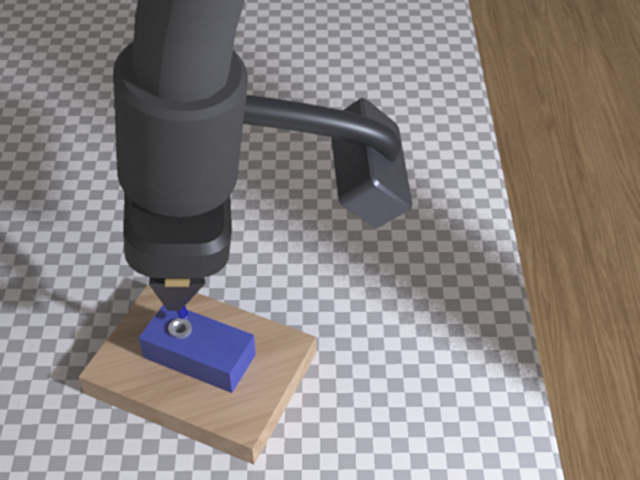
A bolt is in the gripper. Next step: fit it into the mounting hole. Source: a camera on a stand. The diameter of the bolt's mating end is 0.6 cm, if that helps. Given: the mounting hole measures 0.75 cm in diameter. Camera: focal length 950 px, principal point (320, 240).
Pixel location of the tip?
(183, 315)
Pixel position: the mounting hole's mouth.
(179, 327)
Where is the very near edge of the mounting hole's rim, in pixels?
(180, 332)
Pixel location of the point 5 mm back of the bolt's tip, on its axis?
(182, 310)
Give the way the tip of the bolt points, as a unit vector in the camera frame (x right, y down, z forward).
[0.07, 0.60, 0.79]
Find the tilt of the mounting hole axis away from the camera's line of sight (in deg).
38
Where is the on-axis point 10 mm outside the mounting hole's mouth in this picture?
(178, 317)
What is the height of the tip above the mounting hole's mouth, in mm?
9
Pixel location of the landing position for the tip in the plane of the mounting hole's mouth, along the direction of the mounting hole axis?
(185, 324)
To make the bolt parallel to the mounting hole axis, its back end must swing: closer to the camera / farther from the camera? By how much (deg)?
Can't tell exactly from this view: somewhere between 4 degrees closer and 29 degrees farther. I'd look again from closer, or from another side.
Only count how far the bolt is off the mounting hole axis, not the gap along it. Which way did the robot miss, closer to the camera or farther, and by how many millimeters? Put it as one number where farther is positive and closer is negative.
+2 mm
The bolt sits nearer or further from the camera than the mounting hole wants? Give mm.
Further, 2 mm.
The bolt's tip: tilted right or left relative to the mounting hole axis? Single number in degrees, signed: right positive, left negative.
5
